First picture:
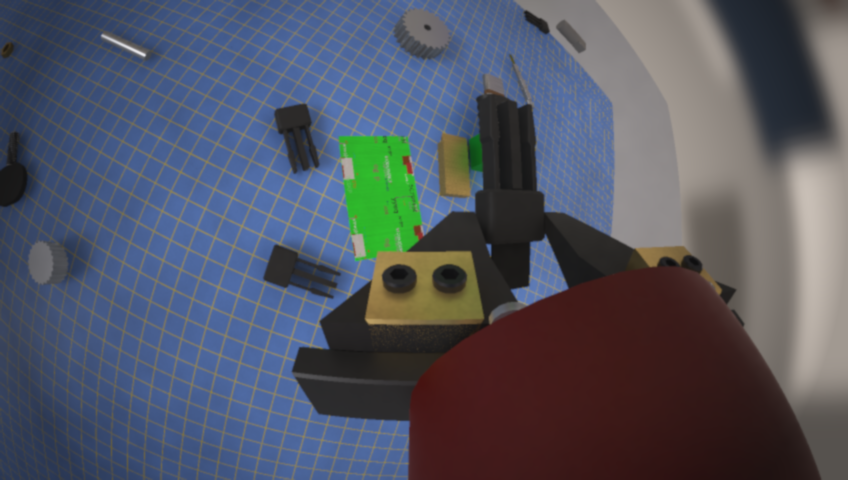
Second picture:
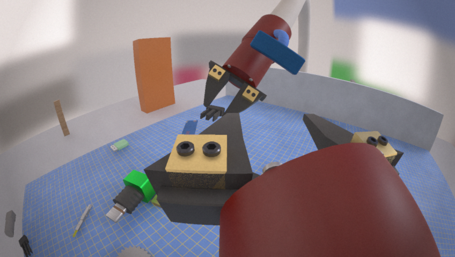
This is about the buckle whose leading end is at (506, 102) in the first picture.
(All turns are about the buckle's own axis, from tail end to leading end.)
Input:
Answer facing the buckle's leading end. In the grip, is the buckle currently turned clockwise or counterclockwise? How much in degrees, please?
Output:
22° counterclockwise
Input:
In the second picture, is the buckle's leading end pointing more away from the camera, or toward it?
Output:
Toward
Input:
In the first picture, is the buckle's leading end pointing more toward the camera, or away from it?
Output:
Away
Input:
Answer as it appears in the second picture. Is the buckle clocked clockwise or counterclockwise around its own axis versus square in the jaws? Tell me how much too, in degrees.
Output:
22° counterclockwise
